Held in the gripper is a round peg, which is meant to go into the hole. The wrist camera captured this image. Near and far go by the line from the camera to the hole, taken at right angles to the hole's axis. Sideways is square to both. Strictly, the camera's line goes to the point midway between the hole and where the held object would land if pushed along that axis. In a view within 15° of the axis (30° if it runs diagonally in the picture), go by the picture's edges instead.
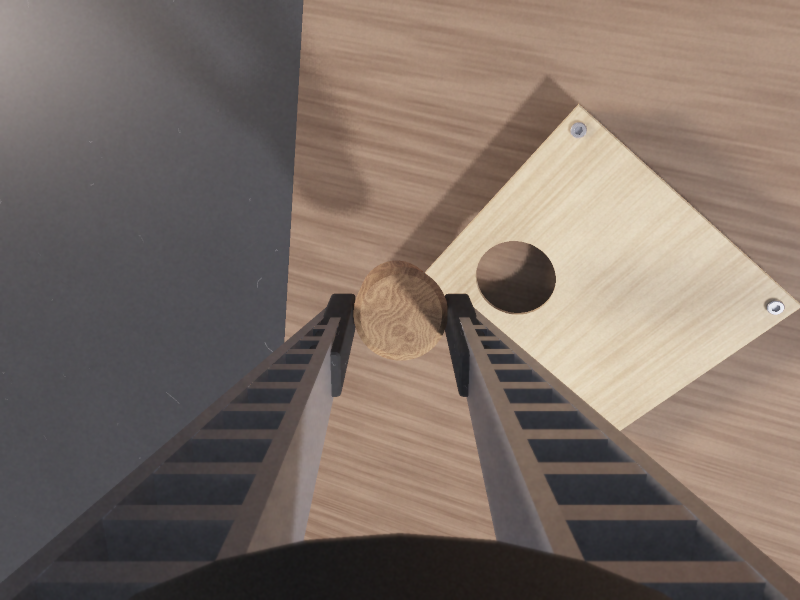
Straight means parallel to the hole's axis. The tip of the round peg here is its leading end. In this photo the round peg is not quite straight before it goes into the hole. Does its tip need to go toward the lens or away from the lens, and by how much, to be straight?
Toward the lens, 26°

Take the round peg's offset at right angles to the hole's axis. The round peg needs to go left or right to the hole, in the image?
Right

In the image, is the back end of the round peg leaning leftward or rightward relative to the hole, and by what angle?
Rightward, 9°

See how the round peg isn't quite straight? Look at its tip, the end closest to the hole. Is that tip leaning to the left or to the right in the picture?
Left

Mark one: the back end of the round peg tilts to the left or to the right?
right
